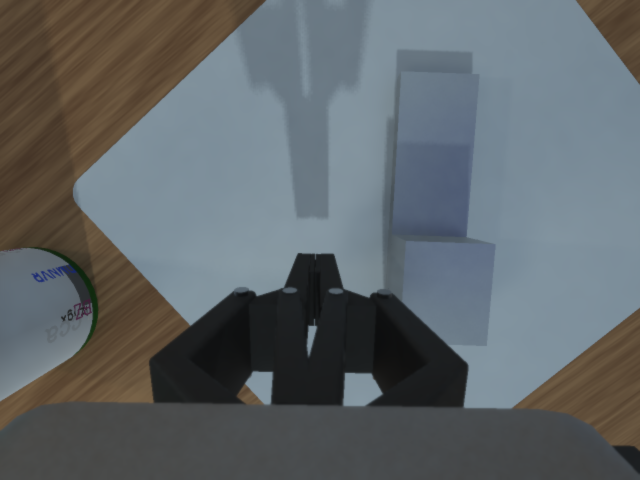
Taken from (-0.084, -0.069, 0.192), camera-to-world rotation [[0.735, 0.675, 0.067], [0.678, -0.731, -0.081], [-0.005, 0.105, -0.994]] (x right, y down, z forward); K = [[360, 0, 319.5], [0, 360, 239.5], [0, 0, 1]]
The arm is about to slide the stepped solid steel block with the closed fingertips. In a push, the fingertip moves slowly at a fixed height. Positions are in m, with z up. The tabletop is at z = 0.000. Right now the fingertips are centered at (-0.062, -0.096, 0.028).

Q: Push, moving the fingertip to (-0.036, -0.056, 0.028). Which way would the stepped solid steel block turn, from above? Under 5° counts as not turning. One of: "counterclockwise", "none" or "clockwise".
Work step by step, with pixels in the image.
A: The push goes from (315, 277) to (417, 251).
In the image, it goes mostly right.
The center of mass is at (432, 246). Projected to the push's height, it's at (440, 249).
The push's line passes through the center of mass.
Pushing right, through the center of mass, slides it with almost no turn.
Answer: none
